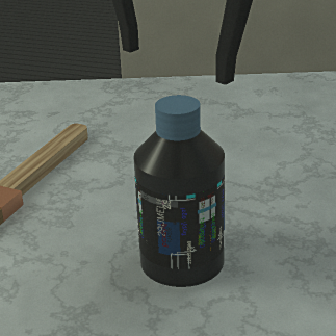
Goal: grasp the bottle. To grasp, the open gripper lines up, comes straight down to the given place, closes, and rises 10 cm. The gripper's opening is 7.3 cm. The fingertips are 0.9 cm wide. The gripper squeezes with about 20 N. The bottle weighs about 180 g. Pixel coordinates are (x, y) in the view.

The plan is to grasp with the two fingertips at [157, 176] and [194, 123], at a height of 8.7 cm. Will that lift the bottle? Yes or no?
Yes
